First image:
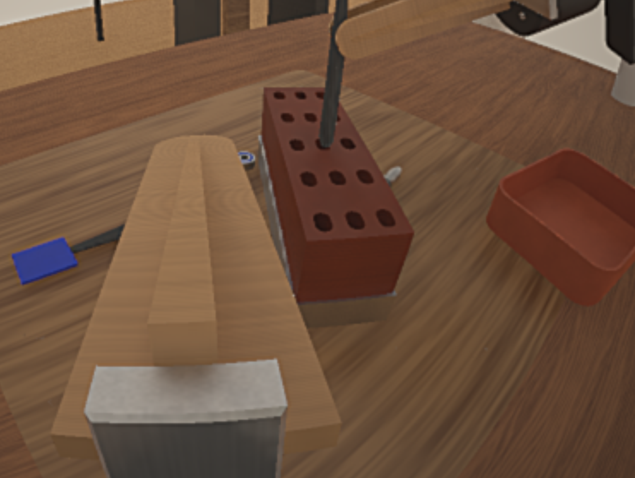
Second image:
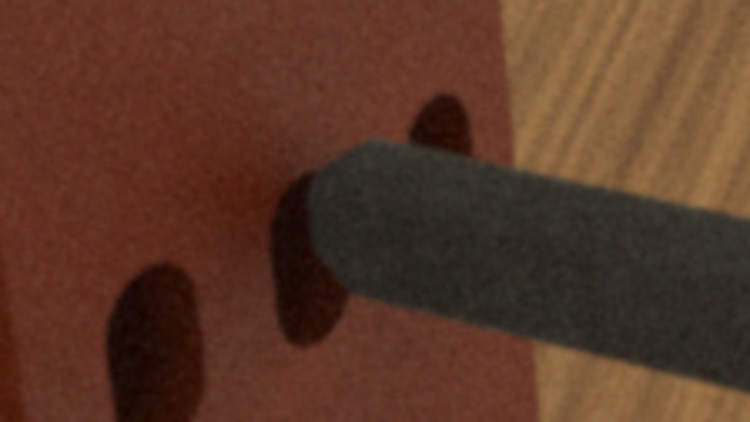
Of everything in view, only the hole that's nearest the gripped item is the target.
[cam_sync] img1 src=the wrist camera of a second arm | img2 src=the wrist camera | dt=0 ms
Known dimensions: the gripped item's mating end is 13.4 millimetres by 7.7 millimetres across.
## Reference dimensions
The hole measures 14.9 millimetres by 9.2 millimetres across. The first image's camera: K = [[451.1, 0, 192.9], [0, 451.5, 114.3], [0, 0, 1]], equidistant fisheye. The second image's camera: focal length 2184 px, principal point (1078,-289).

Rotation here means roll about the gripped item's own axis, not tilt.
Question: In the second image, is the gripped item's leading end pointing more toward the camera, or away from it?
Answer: away
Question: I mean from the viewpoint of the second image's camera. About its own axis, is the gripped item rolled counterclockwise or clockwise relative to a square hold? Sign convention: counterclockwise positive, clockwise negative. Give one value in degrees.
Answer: 4
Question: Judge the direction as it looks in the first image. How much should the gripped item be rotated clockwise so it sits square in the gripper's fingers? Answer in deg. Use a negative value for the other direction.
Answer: 4
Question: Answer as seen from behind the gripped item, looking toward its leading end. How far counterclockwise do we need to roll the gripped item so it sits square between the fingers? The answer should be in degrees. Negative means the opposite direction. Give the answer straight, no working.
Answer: -4
